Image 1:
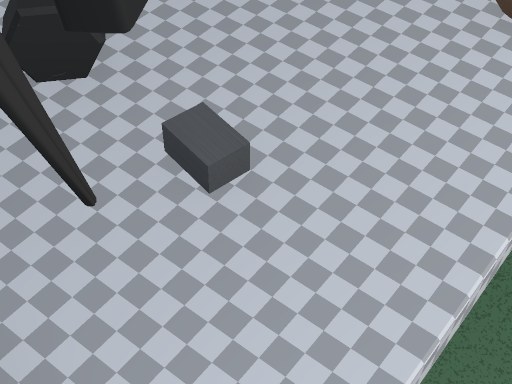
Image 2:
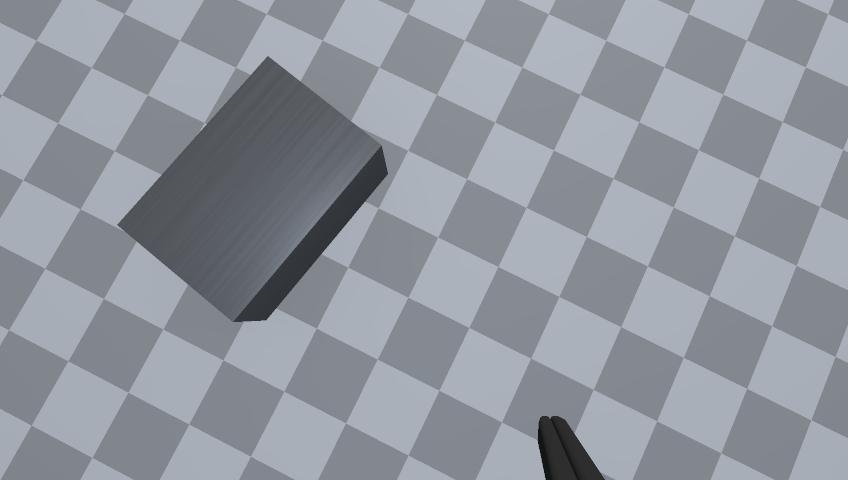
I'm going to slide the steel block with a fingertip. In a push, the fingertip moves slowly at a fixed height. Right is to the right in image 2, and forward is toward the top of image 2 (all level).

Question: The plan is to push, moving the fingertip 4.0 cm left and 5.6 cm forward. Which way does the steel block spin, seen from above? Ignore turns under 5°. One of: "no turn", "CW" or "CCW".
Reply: CCW

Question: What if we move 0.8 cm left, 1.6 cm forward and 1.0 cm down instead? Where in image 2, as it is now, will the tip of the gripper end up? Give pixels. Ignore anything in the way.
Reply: (498, 336)

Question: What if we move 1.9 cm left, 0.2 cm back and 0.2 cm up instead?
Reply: (442, 437)
